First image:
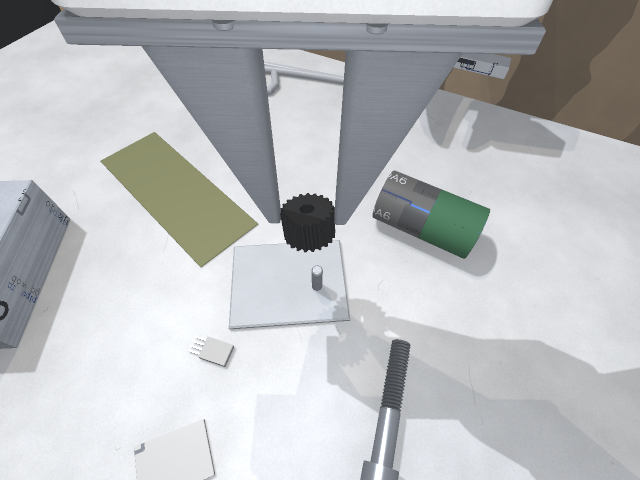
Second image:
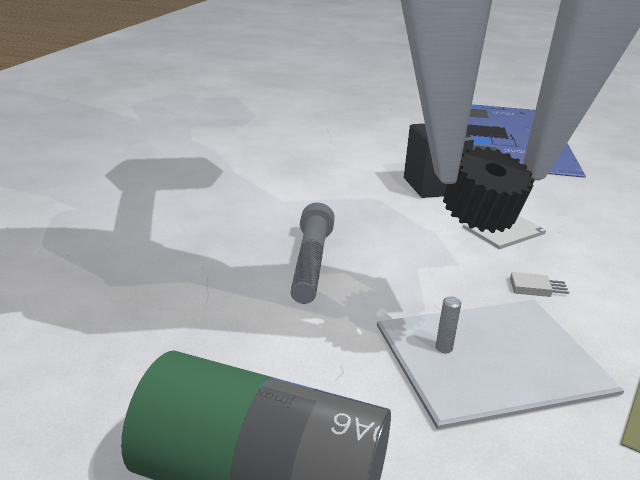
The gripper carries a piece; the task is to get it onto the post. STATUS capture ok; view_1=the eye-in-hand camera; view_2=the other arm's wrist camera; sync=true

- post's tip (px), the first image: [317, 269]
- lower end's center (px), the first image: [309, 234]
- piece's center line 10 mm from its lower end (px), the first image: [307, 217]
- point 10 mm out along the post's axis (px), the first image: [317, 260]
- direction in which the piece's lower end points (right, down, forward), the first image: [0.06, 0.73, 0.68]
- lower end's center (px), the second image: [479, 207]
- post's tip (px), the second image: [452, 300]
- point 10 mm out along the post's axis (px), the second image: [457, 274]
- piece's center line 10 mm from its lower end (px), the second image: [490, 181]
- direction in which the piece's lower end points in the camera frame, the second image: [-0.16, 0.72, 0.67]
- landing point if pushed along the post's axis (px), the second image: [462, 299]
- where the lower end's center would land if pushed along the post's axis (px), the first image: [310, 270]

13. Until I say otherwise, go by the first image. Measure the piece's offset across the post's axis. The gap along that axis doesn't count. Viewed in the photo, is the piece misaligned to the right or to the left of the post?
Left

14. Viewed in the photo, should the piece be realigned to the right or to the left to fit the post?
Right

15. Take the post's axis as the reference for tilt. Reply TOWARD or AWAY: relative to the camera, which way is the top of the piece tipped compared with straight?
AWAY

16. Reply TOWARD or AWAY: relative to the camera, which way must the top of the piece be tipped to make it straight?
TOWARD

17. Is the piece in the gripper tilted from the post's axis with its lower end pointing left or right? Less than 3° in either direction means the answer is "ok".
right

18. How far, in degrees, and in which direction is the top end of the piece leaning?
4° to the left

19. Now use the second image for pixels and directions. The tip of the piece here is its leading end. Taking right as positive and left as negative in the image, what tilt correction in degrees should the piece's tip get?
10°

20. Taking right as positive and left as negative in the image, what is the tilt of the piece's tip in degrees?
-10°
